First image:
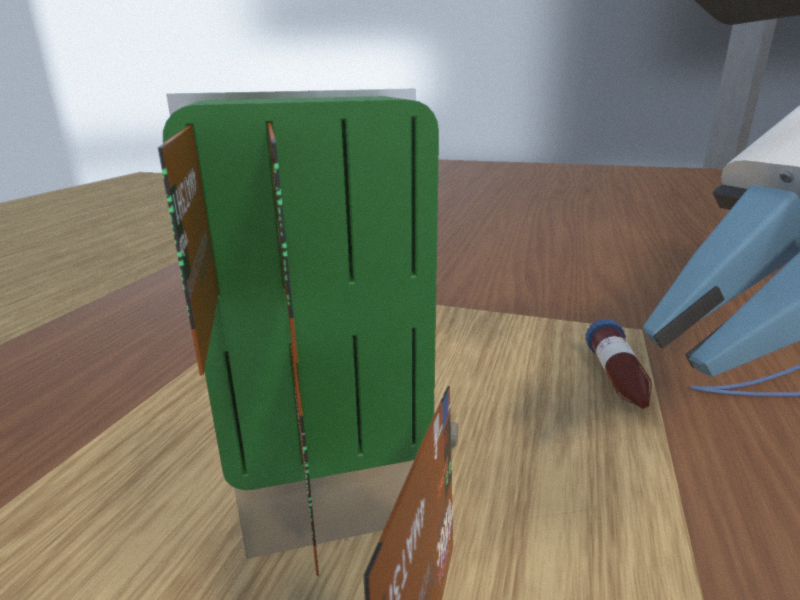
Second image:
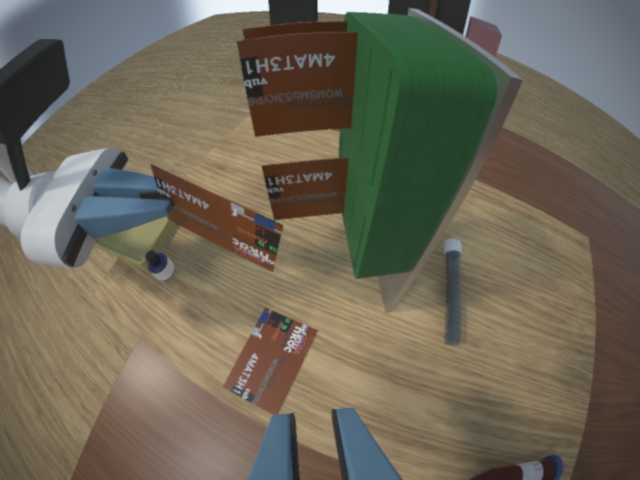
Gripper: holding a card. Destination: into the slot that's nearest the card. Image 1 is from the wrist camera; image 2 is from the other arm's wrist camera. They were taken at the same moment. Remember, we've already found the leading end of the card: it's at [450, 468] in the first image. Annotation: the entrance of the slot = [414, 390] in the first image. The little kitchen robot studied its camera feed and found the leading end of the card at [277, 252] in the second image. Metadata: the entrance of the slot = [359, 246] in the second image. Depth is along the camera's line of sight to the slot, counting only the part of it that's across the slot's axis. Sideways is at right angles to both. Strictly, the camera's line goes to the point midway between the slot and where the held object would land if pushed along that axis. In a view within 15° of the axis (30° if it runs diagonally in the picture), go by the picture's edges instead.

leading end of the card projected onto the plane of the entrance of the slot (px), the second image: [358, 243]
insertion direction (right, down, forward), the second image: [0.99, -0.11, 0.05]
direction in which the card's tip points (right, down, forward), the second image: [0.91, 0.42, 0.00]

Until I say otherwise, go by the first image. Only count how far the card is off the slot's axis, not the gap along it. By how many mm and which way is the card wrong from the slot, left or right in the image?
0.8 mm left

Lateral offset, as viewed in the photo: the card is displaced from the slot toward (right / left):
Left

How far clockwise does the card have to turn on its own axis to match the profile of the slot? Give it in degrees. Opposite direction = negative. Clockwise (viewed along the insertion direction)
1
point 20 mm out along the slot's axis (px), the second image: [324, 250]

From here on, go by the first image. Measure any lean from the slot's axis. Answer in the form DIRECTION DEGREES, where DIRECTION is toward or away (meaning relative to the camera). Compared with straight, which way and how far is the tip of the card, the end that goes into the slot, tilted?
away 24

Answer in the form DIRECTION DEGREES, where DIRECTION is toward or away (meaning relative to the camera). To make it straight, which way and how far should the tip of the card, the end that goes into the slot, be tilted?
toward 24
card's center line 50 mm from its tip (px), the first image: [419, 576]

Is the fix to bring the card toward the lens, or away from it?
Away from the lens, 1.5 mm.

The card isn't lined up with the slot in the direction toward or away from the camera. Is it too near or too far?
Too near
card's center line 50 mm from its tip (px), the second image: [203, 216]

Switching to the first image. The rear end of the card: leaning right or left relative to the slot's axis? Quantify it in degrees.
left, 20°
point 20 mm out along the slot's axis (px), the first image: [428, 419]
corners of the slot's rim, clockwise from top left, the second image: [364, 218], [365, 220], [354, 267], [354, 265]
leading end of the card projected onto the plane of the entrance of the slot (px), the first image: [410, 388]
